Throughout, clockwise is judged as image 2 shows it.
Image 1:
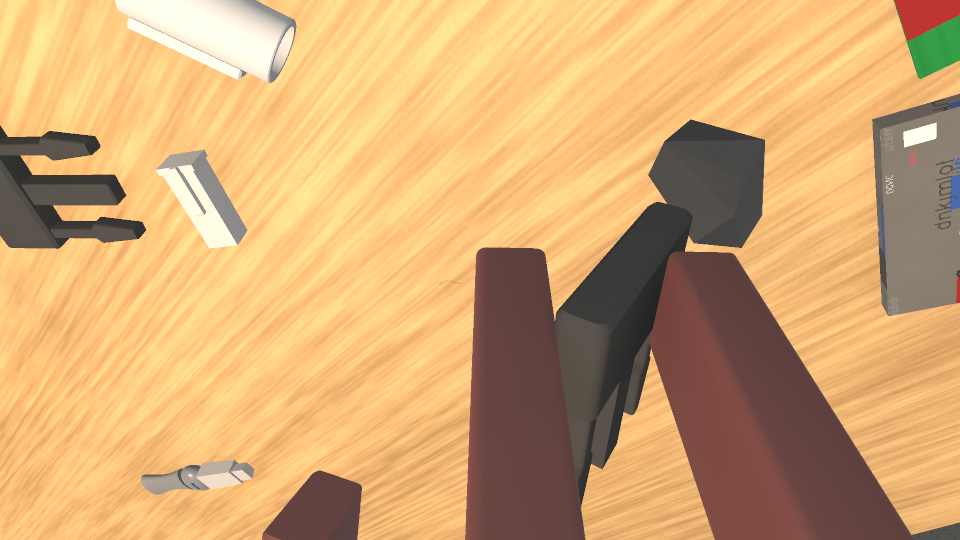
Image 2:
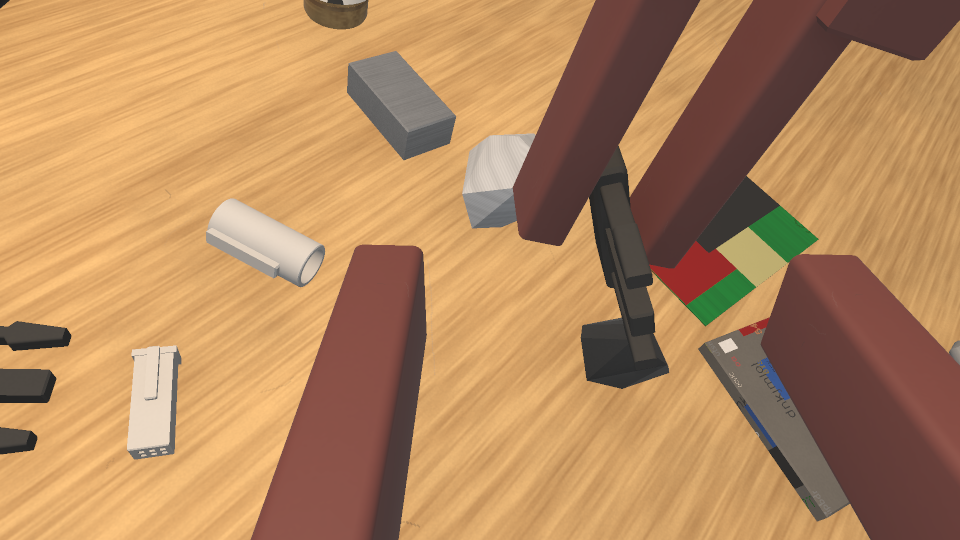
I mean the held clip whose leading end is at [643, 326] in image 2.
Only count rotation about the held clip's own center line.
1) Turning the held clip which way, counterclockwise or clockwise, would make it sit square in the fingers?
clockwise
